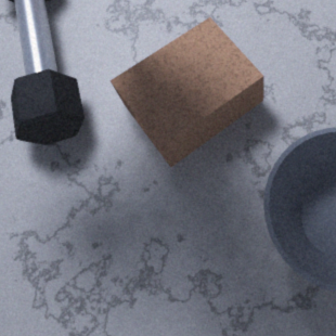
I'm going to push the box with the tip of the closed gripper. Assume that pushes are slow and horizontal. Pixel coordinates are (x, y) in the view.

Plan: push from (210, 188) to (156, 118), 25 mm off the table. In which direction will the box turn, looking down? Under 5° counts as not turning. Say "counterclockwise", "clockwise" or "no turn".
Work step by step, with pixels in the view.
In the view, it goes mostly up.
The center of mass is at (190, 91).
The push's line passes left of the center of mass.
Pushing up, left of the center of mass, turns it clockwise.
Answer: clockwise
